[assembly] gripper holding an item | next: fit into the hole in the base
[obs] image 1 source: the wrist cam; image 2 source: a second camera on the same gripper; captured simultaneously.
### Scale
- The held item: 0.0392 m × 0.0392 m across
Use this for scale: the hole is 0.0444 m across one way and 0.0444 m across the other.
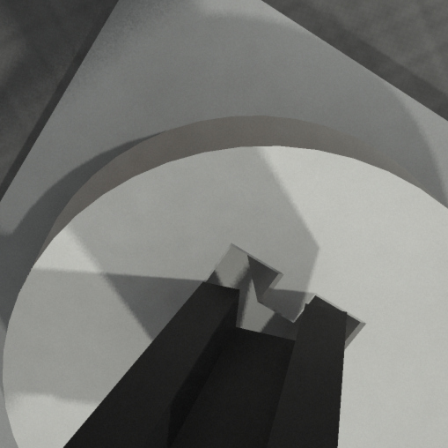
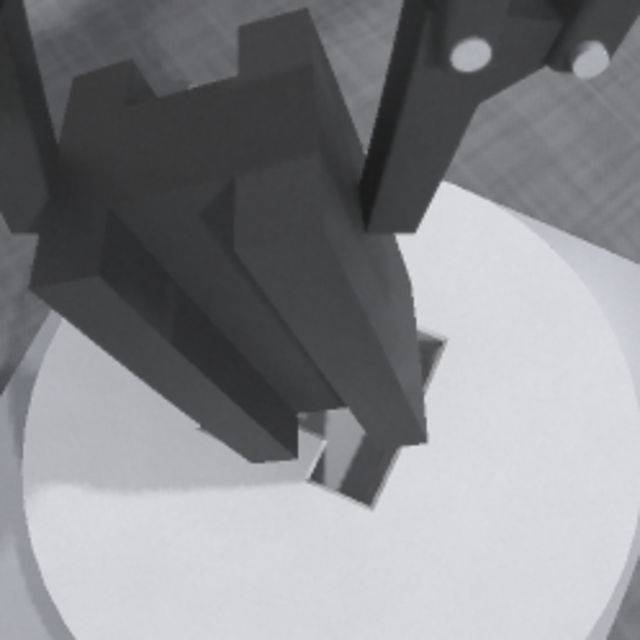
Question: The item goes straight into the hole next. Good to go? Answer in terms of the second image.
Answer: Not yet. Tilt the item's back end 17 deg to the right and 10 deg toward the bottom of the picture, pivoting on its tip. Turn it 28 deg clockwise, as seen from its back end. Then guide it straight in.

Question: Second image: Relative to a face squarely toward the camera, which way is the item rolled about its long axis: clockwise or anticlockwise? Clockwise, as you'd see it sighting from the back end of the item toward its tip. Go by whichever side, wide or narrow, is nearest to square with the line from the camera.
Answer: clockwise
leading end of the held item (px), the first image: [264, 365]
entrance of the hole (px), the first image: [253, 343]
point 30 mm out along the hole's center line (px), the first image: [267, 418]
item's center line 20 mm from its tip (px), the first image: [251, 400]
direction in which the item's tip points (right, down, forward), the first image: [0.32, -0.05, 0.95]
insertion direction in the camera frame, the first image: [0.04, -0.26, 0.97]
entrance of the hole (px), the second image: [325, 384]
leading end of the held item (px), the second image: [334, 372]
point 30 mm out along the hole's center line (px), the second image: [332, 353]
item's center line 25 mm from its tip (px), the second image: [303, 326]
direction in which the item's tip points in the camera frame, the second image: [0.39, 0.55, 0.74]
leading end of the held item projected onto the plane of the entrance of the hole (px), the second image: [331, 381]
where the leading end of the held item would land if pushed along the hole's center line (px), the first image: [259, 342]
